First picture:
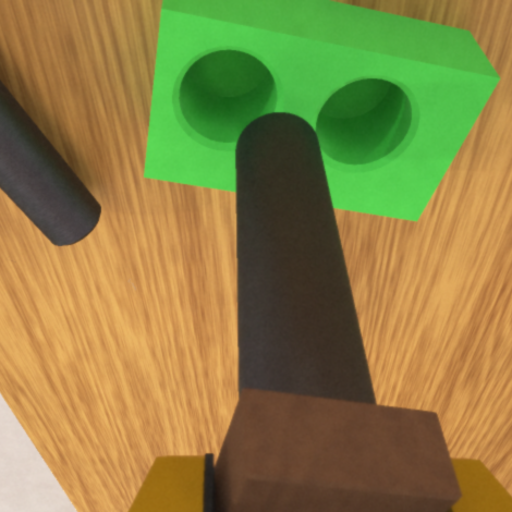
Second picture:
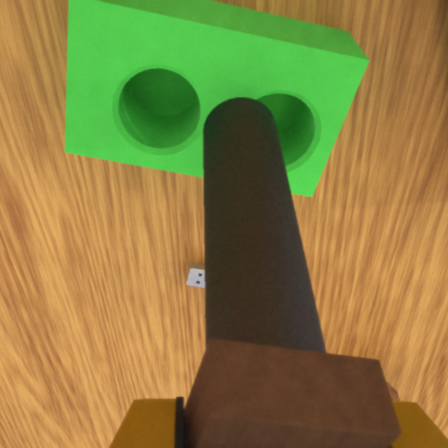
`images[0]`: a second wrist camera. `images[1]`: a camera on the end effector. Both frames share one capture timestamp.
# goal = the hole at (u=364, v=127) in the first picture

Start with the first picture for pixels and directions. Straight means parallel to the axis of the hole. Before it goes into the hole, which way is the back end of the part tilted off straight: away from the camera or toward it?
The back end is tilted 3.7° toward the camera.
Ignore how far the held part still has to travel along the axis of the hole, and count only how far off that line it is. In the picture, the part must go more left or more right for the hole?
More right
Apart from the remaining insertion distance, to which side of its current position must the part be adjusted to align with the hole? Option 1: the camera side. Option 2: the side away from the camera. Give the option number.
2
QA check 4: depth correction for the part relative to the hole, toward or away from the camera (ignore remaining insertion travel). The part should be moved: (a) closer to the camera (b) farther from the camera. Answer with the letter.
b
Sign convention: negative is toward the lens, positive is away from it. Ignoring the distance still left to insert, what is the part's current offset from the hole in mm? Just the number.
-8.3
